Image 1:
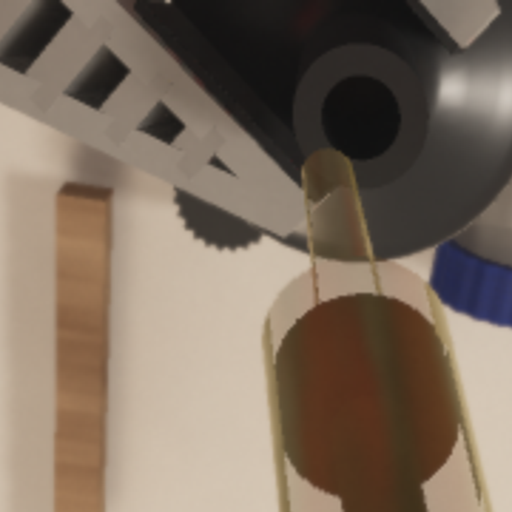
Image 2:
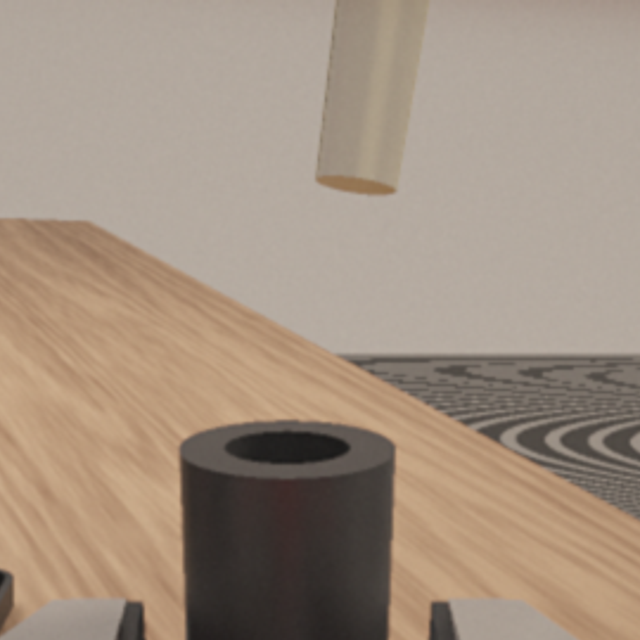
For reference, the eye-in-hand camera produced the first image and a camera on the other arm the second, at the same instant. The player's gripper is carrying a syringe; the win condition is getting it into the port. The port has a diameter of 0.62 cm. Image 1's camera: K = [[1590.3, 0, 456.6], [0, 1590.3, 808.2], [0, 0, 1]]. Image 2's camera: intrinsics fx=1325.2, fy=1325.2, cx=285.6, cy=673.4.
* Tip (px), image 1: (327, 173)
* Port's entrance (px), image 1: (361, 118)
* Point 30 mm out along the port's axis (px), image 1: (366, 203)
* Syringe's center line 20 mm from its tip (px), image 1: (353, 327)
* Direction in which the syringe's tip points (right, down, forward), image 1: [-0.14, -0.75, 0.65]
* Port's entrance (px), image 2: (287, 446)
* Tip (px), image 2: (355, 185)
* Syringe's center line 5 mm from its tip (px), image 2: (372, 67)
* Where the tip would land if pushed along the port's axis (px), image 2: (350, 450)
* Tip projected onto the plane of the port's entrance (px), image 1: (328, 141)

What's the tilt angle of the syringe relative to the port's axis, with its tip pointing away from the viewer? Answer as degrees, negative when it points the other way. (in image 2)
-15

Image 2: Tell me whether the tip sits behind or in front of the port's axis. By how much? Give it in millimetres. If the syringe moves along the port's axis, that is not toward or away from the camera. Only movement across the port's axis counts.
1 mm in front

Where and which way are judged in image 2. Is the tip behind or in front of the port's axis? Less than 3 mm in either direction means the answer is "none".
none

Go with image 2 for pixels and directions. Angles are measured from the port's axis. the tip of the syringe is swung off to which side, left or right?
left

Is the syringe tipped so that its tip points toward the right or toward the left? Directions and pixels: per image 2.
Its tip points toward the left.

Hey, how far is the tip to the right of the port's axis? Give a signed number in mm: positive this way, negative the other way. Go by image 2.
3

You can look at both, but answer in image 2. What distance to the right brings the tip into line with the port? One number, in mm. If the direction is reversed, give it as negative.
-3

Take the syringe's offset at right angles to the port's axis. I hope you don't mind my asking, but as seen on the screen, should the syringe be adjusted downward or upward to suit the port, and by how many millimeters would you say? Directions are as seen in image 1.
Upward, 2 mm

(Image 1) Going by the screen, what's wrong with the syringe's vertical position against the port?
It's low
